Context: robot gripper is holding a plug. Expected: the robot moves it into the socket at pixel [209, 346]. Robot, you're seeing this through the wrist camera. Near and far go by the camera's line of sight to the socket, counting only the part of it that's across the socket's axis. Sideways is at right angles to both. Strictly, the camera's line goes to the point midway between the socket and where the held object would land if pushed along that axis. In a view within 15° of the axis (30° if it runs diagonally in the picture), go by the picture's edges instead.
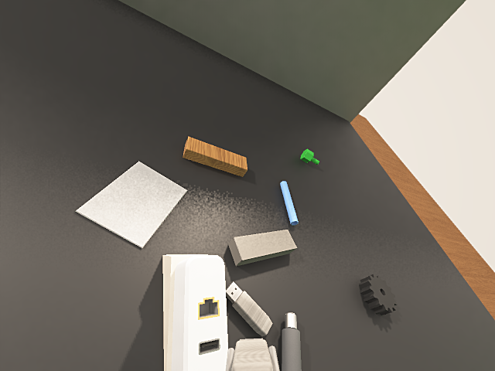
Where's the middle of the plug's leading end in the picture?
(251, 343)

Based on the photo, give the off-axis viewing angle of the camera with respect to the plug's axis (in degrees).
14

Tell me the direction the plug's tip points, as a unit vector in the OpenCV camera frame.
[0.00, 0.36, 0.93]

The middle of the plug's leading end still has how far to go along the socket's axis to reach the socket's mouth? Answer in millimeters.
34 mm

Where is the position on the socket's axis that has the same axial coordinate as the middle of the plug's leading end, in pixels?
(237, 357)

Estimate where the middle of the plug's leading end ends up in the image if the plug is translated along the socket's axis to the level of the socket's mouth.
(222, 335)

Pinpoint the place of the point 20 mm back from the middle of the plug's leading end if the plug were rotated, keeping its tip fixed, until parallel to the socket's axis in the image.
(275, 350)

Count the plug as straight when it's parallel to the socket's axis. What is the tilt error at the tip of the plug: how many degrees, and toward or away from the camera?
29° away from the camera

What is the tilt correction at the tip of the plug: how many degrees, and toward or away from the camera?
29° toward the camera

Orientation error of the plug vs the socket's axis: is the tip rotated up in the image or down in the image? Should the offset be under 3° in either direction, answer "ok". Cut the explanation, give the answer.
up

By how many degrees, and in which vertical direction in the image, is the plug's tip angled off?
14° up

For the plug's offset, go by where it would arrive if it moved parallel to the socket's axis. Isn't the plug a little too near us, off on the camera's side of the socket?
No
